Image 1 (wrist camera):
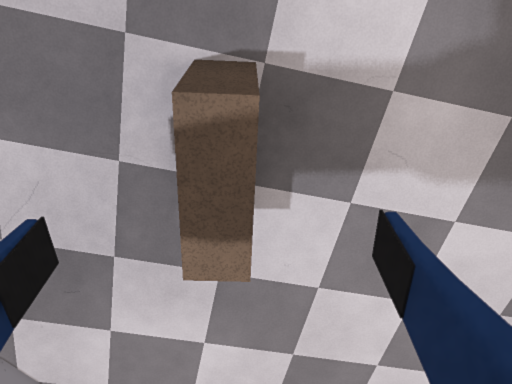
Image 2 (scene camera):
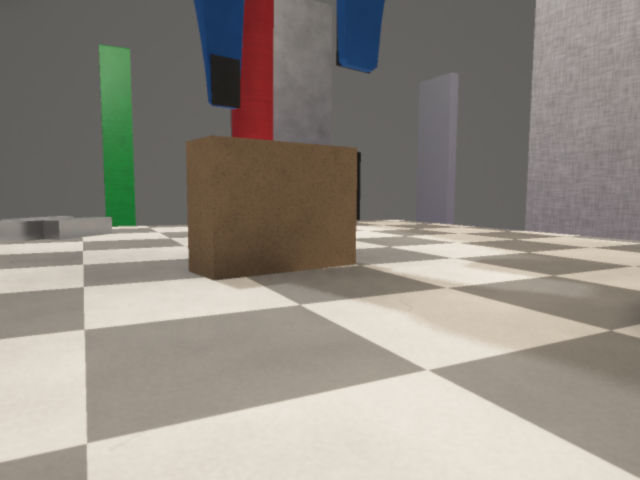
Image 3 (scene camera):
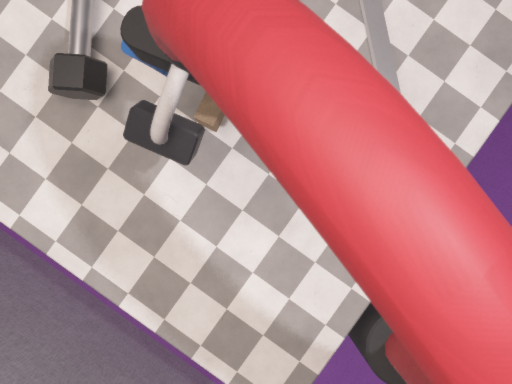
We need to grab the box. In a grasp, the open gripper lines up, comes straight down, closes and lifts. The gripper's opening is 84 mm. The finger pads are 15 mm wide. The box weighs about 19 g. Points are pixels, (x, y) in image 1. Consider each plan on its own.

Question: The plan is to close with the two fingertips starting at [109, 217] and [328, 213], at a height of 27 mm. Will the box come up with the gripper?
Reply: Yes

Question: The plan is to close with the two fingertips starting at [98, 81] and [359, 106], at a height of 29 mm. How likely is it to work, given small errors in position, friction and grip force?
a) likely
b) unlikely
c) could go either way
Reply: a

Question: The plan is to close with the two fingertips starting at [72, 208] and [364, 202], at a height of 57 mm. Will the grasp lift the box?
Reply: No

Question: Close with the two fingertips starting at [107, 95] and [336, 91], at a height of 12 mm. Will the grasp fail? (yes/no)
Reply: no

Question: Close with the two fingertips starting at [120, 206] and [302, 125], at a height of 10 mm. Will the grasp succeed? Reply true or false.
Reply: true

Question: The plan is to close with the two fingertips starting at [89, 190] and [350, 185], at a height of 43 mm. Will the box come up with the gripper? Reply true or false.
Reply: true

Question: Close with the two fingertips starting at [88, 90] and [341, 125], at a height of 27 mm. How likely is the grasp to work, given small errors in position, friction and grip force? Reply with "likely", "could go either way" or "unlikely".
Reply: likely
